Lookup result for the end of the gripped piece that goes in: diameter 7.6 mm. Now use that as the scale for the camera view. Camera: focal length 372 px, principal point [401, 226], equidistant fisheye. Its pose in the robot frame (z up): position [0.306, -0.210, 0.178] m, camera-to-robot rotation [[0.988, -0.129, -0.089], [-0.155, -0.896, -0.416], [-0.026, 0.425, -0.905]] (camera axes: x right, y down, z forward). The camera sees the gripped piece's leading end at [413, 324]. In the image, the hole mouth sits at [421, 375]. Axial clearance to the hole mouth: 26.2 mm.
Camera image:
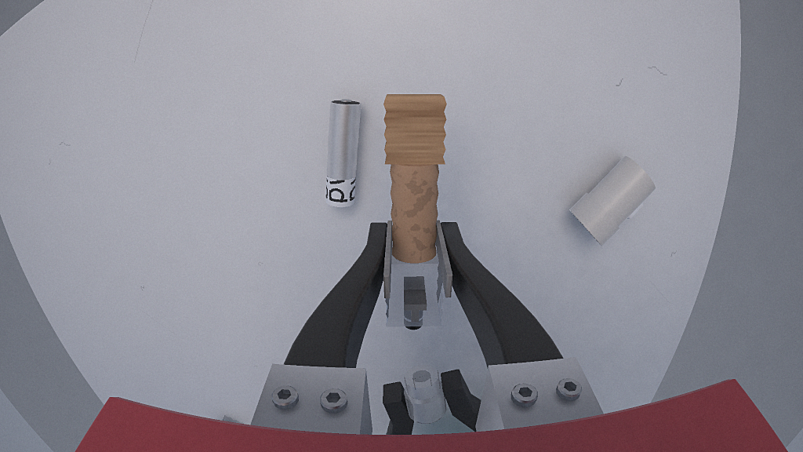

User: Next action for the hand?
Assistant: Tilt the gripped piece's back end 7.9 degrees to the left and 5.2 degrees further from the camera, pivoting on its leading end. Move the gripped piece 3.0 mm nearer to the camera. Then guide it straight in.
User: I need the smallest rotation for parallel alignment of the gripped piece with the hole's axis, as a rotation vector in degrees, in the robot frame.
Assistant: [-4, 1, 8]
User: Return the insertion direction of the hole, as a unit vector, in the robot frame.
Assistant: [0.00, -1.00, 0.09]
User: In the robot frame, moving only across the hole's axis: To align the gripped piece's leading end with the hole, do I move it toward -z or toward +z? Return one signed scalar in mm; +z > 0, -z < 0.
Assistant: 3.0
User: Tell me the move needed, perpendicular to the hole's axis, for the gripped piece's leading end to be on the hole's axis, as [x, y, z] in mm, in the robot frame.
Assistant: [0.1, 0.3, 3.0]
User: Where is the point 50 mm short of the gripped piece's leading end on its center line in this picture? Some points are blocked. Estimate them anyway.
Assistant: [414, 208]
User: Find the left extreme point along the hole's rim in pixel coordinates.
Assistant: [412, 377]
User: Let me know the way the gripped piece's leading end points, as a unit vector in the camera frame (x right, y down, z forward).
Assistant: [0.01, 0.91, 0.41]
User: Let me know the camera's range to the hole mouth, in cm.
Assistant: 16.6 cm
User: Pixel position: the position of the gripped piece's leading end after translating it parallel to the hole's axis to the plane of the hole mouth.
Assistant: [421, 371]
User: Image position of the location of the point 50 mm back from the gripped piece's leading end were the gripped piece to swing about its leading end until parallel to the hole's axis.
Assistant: [393, 206]
